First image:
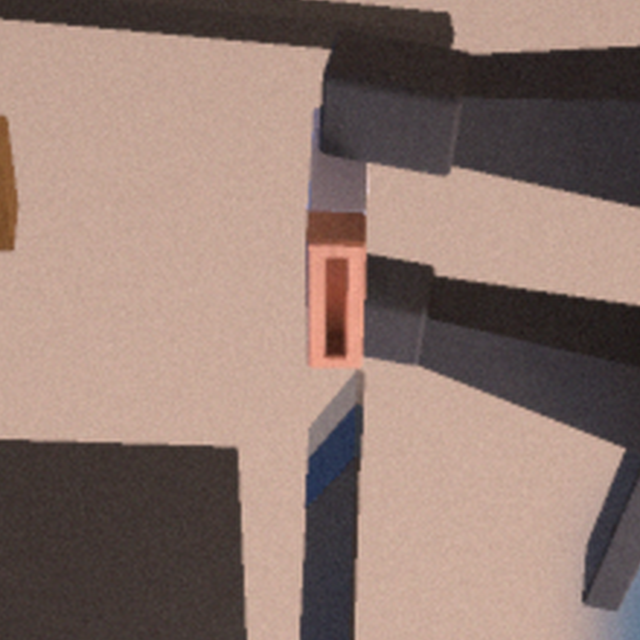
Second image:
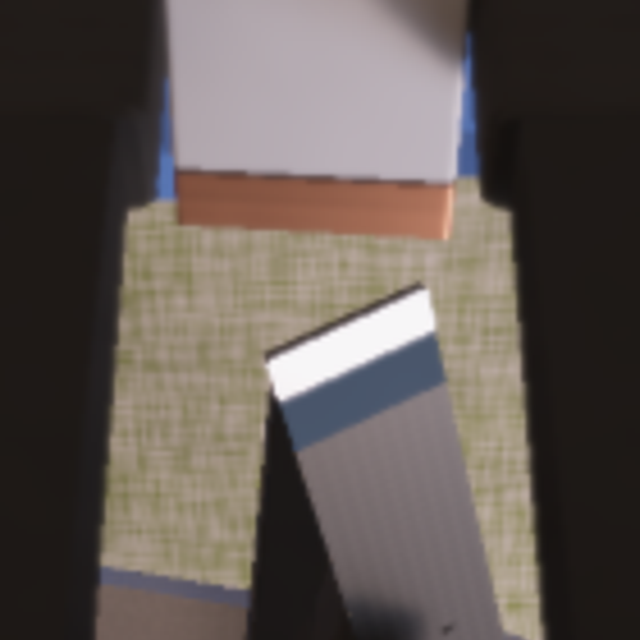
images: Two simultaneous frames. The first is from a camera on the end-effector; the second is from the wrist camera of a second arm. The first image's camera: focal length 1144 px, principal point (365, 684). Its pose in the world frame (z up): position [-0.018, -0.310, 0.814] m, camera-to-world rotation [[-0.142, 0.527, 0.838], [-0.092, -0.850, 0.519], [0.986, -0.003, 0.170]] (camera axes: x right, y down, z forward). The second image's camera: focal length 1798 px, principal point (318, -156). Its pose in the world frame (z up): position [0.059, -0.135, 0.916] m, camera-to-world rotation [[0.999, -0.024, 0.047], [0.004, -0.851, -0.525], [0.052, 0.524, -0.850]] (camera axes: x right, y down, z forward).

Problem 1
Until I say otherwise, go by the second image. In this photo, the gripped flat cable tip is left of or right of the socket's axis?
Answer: right
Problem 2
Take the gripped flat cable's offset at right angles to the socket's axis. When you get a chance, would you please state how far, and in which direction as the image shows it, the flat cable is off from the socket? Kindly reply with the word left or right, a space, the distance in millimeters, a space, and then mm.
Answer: right 2.0 mm
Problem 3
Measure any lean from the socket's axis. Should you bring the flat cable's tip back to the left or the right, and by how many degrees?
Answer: The right, 11°
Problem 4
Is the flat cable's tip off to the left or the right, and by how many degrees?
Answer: The left, 11°
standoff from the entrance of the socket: 11.5 mm
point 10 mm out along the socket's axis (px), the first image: (332, 375)
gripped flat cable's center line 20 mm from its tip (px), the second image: (392, 493)
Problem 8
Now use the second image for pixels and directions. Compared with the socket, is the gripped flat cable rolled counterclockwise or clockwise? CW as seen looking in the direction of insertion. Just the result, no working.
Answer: clockwise
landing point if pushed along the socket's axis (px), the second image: (348, 204)
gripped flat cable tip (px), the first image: (335, 401)
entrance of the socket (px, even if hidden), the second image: (315, 197)
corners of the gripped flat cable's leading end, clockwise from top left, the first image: (356, 369), (364, 372), (316, 430), (308, 427)
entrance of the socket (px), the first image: (335, 310)
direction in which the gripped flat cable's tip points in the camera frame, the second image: [-0.18, -0.78, -0.60]
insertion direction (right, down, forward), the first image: [0.01, -0.85, 0.53]
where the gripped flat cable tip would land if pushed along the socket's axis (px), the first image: (338, 325)
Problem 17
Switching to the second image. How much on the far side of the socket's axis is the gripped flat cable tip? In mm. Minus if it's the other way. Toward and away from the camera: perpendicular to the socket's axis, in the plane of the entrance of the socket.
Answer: -0.5
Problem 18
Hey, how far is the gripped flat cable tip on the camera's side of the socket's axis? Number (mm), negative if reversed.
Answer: 0.5
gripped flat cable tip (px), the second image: (344, 321)
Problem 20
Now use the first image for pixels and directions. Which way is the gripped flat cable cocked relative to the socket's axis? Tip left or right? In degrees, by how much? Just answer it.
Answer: 0°
